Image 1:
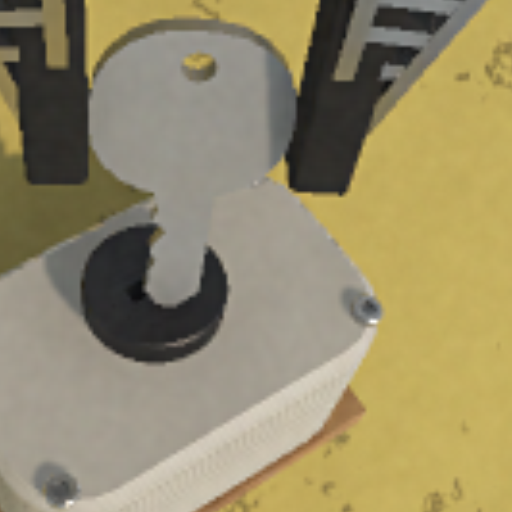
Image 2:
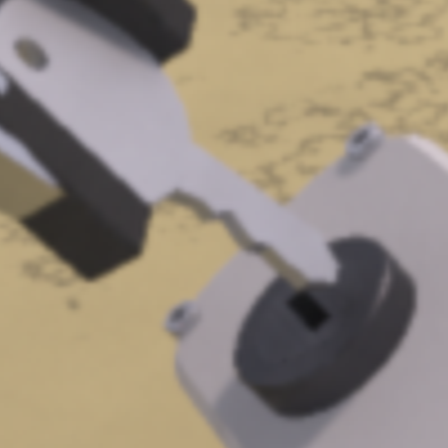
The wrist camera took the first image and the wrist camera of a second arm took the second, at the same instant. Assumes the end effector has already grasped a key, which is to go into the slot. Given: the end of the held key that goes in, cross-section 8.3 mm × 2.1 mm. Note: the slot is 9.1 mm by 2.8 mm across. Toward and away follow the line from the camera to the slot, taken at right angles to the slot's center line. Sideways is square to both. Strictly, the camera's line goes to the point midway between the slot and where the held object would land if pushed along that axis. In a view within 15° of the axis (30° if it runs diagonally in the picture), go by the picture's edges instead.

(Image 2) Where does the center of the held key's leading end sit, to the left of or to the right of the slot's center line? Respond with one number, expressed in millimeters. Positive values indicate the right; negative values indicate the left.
4.0
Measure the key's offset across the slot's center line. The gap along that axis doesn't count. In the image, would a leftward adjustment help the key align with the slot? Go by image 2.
Yes
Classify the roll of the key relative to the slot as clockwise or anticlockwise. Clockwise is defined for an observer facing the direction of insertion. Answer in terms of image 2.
Clockwise
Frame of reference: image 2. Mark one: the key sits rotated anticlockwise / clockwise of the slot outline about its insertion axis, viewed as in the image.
clockwise
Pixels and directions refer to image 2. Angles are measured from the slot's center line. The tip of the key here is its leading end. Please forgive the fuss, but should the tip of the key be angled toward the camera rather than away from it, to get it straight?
No
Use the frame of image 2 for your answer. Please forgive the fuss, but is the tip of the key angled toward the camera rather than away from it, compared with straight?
Yes
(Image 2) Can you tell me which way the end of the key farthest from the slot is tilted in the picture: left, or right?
Left
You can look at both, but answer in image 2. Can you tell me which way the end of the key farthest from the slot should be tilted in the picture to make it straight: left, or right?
Right
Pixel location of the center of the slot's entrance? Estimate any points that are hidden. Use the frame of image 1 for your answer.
(155, 282)
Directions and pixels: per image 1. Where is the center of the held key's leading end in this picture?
(166, 300)
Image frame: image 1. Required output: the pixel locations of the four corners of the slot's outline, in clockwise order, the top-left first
(123, 289), (175, 261), (186, 275), (134, 303)
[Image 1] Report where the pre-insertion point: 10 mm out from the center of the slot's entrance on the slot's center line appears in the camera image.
(159, 244)
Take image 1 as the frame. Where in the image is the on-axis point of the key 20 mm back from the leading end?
(180, 192)
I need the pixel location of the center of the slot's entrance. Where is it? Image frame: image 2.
(308, 309)
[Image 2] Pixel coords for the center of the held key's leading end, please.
(330, 278)
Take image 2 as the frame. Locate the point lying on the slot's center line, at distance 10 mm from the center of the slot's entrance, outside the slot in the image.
(250, 251)
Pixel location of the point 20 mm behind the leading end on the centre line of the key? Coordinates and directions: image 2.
(182, 174)
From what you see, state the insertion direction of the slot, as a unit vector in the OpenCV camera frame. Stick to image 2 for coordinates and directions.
[0.58, 0.58, 0.57]
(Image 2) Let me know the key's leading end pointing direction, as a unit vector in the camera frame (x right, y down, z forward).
[0.75, 0.50, 0.42]
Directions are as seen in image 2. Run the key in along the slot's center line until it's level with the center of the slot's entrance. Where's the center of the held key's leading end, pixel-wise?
(338, 287)
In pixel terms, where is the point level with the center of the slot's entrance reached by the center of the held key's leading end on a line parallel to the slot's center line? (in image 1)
(165, 305)
